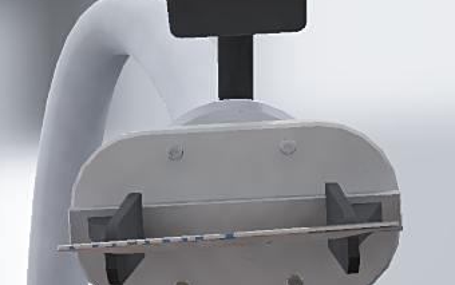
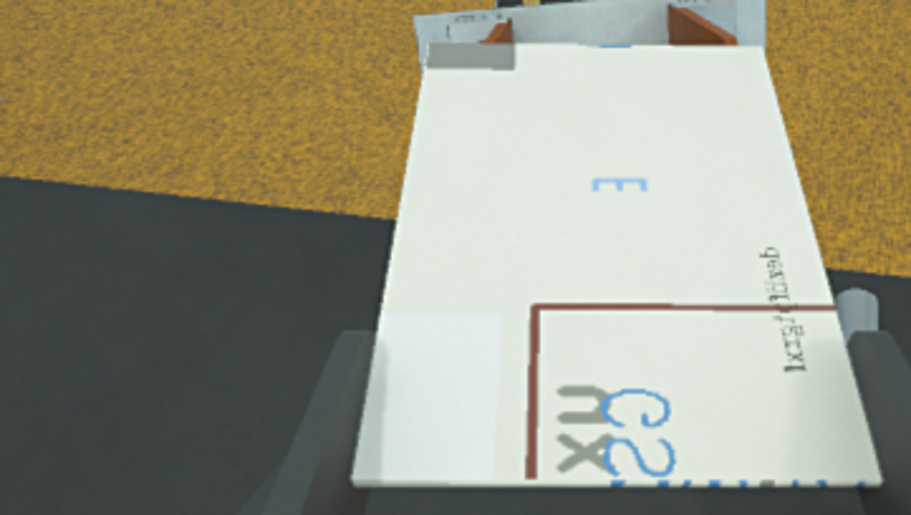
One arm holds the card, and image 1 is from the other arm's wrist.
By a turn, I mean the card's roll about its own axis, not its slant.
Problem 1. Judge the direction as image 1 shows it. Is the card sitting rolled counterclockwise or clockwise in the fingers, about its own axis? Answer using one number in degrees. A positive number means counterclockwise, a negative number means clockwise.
1
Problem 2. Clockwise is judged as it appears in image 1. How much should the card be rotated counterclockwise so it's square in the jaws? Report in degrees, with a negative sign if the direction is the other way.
-1
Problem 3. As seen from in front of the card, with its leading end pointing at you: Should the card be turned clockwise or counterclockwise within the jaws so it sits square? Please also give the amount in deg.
clockwise, 1°
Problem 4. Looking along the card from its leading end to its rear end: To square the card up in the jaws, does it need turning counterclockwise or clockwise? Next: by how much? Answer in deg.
clockwise, 1°
